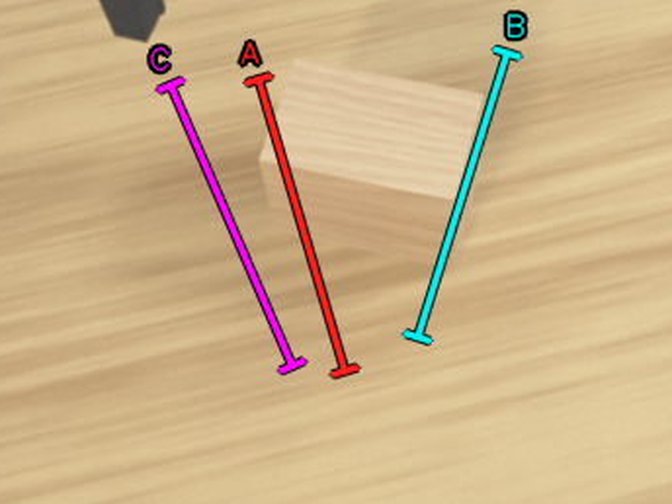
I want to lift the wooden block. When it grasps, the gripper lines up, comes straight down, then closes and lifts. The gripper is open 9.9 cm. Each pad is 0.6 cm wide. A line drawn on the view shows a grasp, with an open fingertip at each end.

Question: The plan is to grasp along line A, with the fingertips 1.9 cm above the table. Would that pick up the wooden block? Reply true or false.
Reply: false
